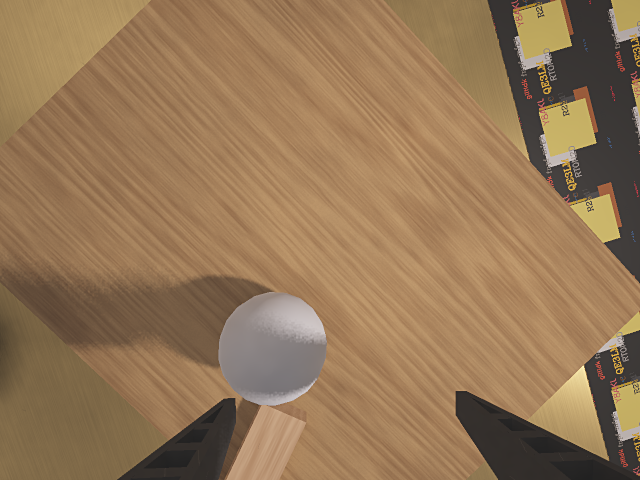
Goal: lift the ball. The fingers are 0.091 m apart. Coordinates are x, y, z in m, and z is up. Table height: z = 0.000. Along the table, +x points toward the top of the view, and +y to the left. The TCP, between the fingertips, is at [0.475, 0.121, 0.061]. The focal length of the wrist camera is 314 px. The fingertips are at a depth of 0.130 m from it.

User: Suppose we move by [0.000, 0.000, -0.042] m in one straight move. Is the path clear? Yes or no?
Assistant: No

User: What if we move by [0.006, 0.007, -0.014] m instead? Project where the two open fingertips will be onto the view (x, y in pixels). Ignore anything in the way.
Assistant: [226, 379] and [426, 374]

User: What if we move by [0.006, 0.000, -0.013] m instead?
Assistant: [242, 379] and [442, 374]

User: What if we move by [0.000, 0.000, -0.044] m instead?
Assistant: [254, 363] and [418, 359]

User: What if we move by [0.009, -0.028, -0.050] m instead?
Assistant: [304, 342] and [462, 338]

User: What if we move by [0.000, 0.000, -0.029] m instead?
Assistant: [249, 376] and [428, 371]

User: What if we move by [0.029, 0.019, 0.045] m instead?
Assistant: [121, 403] and [467, 392]
